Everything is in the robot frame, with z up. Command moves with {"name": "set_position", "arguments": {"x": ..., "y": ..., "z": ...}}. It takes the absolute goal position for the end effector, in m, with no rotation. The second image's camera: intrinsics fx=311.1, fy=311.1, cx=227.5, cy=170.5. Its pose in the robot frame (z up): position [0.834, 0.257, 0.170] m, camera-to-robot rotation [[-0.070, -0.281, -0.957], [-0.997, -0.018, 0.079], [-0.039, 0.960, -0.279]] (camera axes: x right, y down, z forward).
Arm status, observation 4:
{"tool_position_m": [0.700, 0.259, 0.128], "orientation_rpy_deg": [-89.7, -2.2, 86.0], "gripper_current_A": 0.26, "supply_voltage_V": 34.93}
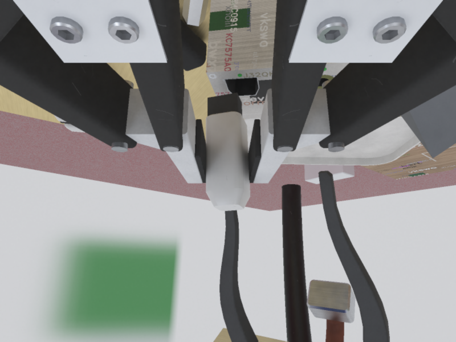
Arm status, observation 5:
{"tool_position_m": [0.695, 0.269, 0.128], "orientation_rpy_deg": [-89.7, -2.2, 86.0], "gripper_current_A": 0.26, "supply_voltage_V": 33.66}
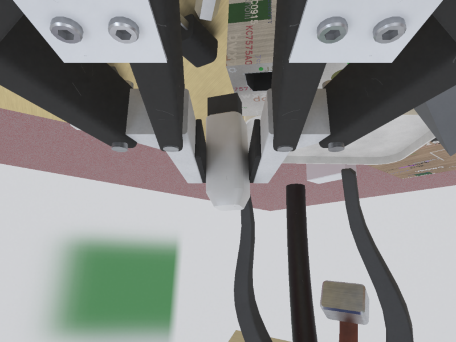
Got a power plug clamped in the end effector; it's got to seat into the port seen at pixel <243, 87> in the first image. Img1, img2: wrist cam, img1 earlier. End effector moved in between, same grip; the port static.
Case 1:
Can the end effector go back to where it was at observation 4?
{"name": "set_position", "arguments": {"x": 0.700, "y": 0.259, "z": 0.128}}
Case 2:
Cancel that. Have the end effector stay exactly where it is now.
{"name": "set_position", "arguments": {"x": 0.695, "y": 0.269, "z": 0.128}}
